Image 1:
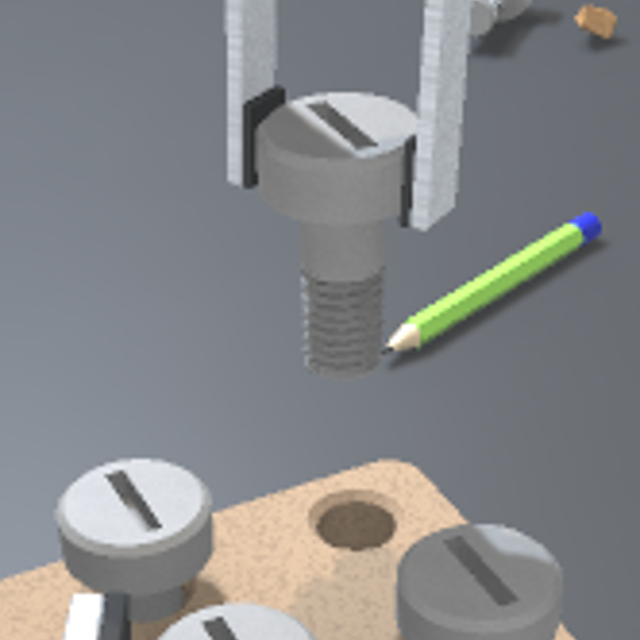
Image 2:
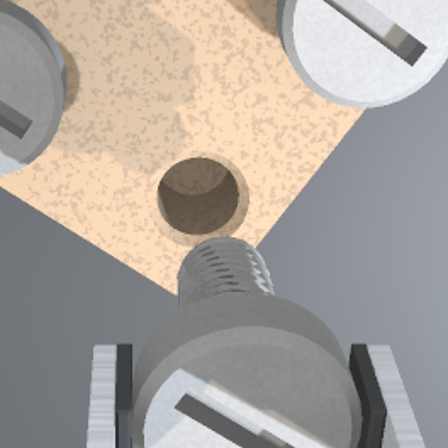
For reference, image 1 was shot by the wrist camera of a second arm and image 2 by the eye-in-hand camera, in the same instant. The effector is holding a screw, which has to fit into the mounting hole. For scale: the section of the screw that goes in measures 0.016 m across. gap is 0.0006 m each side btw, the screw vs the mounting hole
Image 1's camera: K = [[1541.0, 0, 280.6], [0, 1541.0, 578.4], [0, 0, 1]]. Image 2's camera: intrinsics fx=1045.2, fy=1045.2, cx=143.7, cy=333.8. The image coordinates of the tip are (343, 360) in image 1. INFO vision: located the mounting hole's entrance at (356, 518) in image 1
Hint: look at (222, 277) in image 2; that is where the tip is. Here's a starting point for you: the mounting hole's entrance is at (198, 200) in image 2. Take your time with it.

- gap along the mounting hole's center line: 4.01 cm
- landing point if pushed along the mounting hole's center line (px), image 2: (209, 195)
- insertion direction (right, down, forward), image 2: [0.00, -0.47, 0.88]
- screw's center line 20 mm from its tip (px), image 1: (342, 270)
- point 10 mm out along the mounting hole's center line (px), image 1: (356, 481)
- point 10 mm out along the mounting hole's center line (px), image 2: (200, 218)
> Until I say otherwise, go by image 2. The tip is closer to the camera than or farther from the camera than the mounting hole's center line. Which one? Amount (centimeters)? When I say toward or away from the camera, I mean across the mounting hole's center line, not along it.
0.07 cm closer
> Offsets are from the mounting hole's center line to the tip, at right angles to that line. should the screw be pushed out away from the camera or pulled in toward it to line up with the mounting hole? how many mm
pushed out away from the camera, 0.7 mm
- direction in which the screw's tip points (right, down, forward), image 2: [0.00, -0.47, 0.88]
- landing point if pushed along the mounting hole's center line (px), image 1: (344, 518)
